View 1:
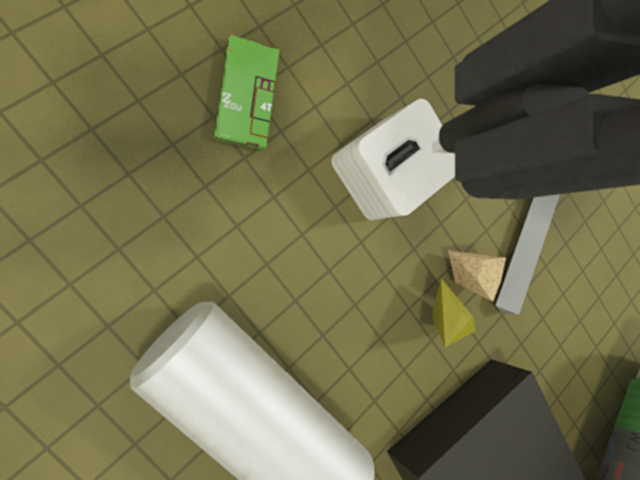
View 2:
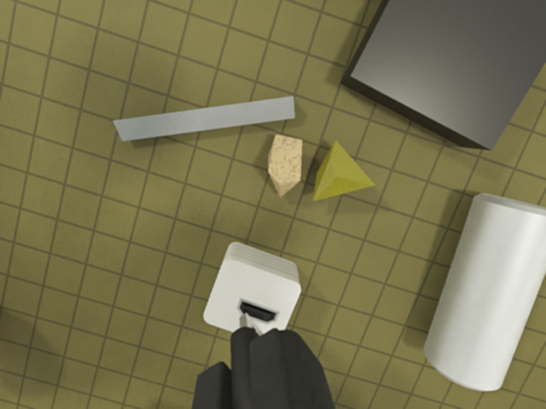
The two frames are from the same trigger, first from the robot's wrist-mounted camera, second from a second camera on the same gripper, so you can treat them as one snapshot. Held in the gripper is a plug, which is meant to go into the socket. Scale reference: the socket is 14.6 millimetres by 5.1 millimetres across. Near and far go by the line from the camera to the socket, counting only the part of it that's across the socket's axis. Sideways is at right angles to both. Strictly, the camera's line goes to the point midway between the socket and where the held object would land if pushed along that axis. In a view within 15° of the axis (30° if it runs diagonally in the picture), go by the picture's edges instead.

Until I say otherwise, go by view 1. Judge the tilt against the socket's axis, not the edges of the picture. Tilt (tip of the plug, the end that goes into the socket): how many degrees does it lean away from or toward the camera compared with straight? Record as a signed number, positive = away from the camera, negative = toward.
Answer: 10.2°
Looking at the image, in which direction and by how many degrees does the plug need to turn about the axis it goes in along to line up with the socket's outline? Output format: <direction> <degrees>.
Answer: counterclockwise 35.7
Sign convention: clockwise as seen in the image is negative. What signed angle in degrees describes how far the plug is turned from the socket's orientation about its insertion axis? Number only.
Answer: -35.7
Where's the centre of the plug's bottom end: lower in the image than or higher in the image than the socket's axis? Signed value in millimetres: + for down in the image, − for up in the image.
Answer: 3.3
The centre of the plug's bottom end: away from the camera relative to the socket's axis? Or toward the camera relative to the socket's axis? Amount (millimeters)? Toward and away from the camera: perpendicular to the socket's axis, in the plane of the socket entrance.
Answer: 3.4 mm away
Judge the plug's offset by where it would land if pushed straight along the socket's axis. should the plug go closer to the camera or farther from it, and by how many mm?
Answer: closer to the camera, 3.4 mm
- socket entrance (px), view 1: [401, 154]
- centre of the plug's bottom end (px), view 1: [454, 146]
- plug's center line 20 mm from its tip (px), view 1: [497, 128]
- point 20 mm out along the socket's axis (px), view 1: [440, 138]
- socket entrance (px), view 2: [257, 312]
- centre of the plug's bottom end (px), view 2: [252, 329]
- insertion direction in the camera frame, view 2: [0.01, -0.20, 0.98]
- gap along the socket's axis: 20.5 mm
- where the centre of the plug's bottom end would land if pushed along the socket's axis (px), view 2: [255, 301]
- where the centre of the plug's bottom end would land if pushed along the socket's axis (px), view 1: [413, 160]
